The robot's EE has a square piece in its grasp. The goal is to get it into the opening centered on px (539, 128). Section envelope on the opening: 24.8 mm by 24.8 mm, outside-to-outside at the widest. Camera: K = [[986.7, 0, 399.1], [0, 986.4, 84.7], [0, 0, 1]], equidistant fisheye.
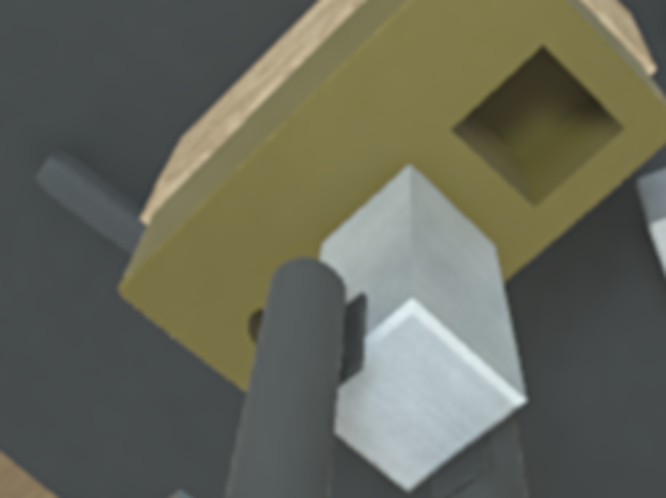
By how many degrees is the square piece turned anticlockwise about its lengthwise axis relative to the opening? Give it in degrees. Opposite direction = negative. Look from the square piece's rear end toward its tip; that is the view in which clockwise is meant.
-1

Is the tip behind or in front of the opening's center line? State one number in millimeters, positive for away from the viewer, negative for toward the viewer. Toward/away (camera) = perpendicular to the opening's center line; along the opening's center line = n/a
+19.3

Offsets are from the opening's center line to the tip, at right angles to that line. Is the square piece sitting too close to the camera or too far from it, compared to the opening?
Too far

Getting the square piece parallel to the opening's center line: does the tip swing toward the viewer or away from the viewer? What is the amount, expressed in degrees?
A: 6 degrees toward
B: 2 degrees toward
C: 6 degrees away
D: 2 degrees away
A

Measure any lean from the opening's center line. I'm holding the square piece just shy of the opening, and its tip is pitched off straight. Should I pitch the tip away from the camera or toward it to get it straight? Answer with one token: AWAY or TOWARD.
TOWARD
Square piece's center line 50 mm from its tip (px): [409, 369]
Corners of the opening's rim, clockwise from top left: [450, 129], [542, 44], [625, 127], [534, 207]
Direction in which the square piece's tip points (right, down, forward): [0.00, -0.25, 0.97]
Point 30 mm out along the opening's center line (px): [561, 198]
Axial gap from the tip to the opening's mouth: 2.9 mm
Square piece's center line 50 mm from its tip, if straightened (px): [411, 396]
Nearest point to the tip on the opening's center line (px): [540, 134]
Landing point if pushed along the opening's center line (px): [408, 235]
